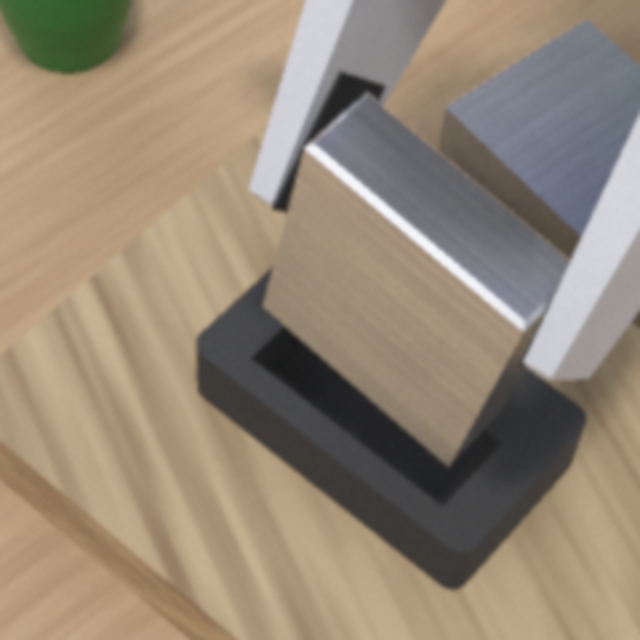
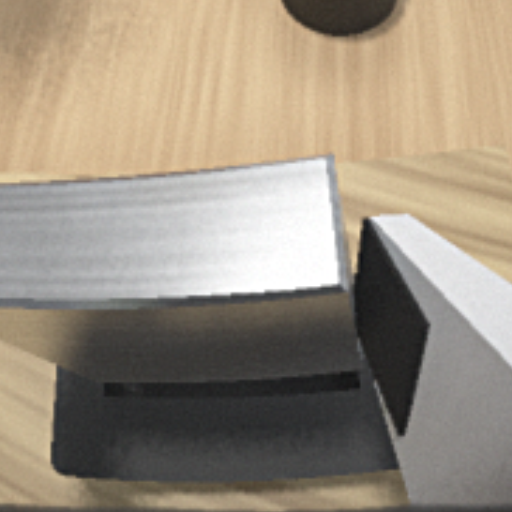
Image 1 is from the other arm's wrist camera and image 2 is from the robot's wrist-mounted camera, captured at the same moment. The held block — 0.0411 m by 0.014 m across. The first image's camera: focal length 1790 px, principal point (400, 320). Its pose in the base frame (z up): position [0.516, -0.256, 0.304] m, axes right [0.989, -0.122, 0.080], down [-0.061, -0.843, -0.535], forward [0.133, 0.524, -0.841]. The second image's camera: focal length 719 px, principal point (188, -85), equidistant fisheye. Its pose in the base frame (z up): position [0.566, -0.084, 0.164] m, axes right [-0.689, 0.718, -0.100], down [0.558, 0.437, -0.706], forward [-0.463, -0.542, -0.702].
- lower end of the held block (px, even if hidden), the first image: (380, 360)
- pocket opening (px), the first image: (375, 400)
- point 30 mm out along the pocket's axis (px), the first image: (388, 307)
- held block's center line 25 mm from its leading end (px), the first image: (409, 291)
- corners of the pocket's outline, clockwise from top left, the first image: (250, 358), (311, 300), (502, 443), (443, 507)
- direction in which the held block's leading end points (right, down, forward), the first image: [-0.19, 0.45, 0.87]
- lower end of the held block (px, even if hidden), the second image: (226, 339)
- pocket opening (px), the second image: (230, 353)
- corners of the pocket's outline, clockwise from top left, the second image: (107, 310), (352, 301), (360, 389), (103, 396)
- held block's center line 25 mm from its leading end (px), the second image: (187, 303)
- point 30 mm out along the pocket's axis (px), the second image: (219, 316)
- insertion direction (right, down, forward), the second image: [0.10, 0.71, 0.70]
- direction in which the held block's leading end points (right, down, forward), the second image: [0.24, 0.69, 0.68]
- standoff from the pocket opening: 13.3 mm
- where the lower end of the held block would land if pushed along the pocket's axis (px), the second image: (230, 353)
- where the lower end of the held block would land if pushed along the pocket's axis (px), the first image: (375, 400)
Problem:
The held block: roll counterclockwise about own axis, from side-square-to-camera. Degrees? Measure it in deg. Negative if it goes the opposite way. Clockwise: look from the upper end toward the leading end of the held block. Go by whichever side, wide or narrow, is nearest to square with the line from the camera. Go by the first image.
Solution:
-20
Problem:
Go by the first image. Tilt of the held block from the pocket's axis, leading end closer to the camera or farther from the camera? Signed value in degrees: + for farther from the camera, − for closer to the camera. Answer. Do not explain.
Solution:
4
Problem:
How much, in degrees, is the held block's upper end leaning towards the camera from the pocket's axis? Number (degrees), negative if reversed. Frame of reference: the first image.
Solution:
4
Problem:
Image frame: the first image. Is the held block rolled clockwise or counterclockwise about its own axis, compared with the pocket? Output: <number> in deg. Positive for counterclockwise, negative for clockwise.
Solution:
0
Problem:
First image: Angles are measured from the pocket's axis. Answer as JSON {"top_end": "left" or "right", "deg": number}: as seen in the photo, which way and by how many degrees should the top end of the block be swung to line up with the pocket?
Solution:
{"top_end": "left", "deg": 7}
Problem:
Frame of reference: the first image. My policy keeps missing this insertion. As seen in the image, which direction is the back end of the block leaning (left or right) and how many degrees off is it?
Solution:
Right, 7 degrees
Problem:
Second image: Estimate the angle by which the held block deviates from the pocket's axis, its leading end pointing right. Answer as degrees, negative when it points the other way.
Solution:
8
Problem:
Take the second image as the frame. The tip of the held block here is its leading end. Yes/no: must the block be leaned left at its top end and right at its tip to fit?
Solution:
no
